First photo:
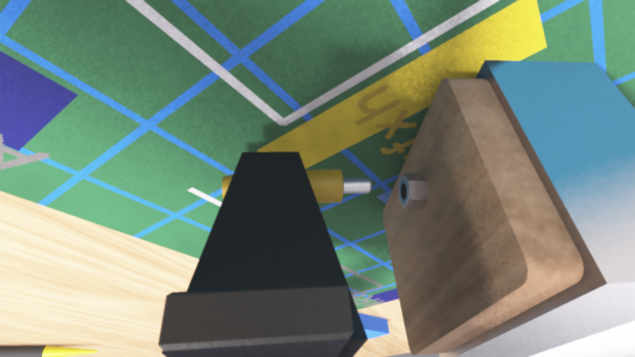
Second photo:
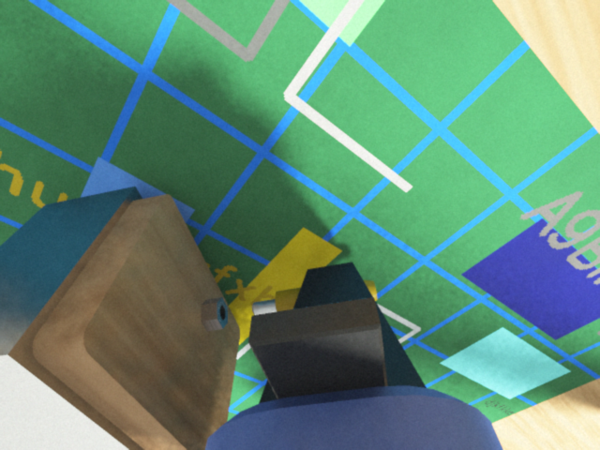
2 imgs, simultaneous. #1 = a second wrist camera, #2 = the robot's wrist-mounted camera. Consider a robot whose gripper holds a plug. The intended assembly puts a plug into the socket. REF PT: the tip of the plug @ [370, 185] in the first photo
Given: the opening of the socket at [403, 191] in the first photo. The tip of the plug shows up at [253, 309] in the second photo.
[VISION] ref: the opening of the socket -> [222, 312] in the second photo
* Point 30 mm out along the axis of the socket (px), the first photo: [321, 192]
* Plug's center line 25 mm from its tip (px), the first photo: [300, 186]
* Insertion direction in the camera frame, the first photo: [0.99, -0.01, 0.12]
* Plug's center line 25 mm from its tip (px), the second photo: [311, 300]
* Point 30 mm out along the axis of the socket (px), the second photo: [292, 301]
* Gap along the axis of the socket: 12.6 mm
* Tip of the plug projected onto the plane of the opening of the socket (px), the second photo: [224, 313]
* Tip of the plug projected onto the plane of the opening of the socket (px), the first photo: [404, 184]
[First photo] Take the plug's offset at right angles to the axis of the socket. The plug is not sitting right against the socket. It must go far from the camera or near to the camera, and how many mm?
Far from the camera, by 1.1 mm.
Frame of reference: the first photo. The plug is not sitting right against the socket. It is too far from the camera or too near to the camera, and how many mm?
Too near to the camera, by 1.1 mm.
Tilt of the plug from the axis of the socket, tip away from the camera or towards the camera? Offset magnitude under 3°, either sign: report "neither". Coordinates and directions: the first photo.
neither
